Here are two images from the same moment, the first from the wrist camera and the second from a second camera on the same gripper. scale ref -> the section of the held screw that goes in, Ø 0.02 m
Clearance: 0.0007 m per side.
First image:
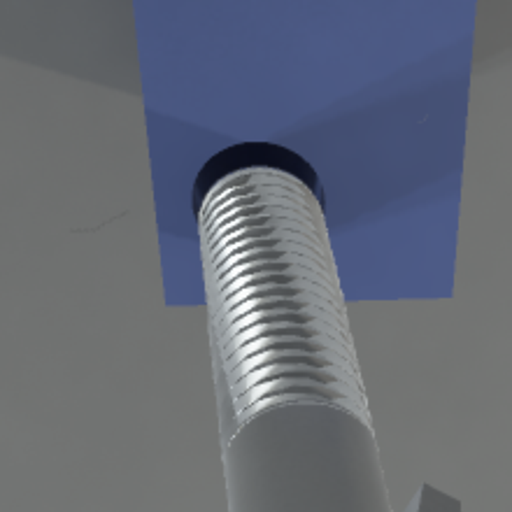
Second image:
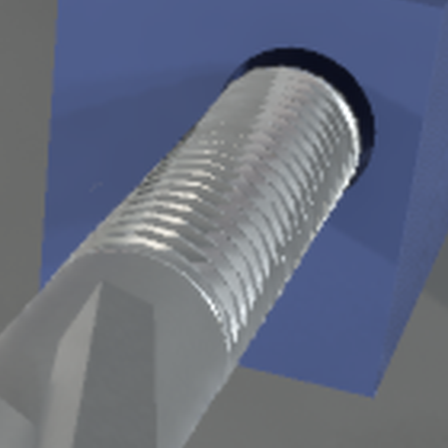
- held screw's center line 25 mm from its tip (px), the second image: (232, 209)
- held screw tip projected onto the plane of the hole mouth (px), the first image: (258, 204)
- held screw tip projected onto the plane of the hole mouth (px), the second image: (296, 125)
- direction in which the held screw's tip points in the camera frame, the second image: [0.25, -0.45, 0.86]
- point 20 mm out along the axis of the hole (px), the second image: (254, 180)
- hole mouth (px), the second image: (294, 127)

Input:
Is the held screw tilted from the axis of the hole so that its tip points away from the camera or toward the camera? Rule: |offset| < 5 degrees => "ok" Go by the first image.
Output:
ok

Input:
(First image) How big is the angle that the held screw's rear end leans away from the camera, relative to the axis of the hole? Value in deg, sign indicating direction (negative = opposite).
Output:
0
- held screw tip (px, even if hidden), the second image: (286, 138)
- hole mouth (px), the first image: (259, 203)
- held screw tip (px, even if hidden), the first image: (261, 220)
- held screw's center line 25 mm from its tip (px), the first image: (276, 306)
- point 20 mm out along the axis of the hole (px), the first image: (270, 269)
